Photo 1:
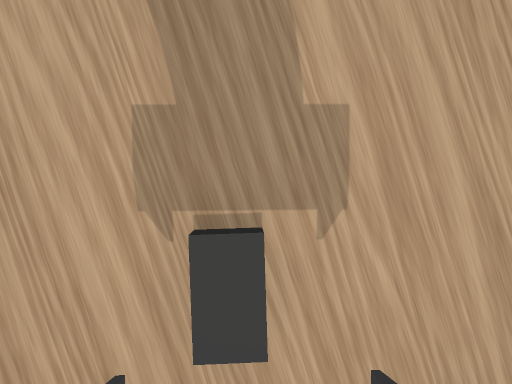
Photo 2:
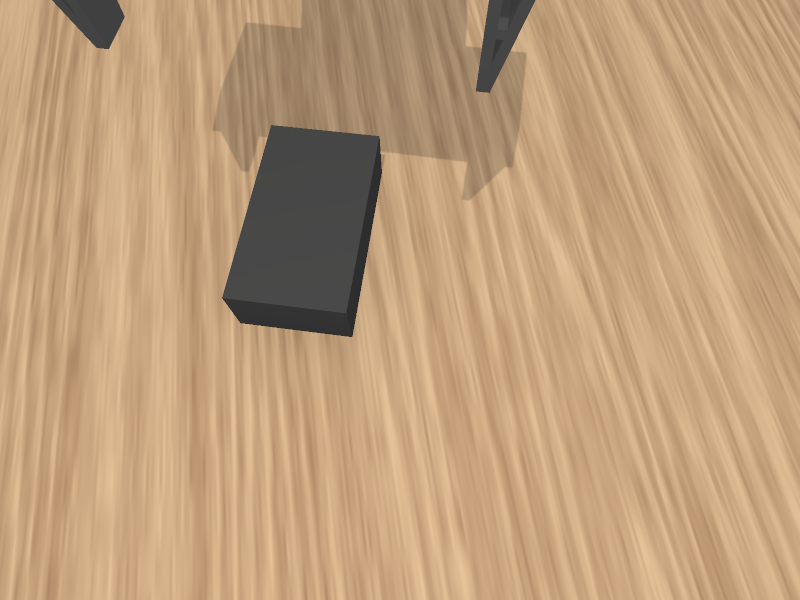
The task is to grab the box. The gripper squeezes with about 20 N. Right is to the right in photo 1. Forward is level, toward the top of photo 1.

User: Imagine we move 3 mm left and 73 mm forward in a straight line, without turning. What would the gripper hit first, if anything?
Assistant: Nothing
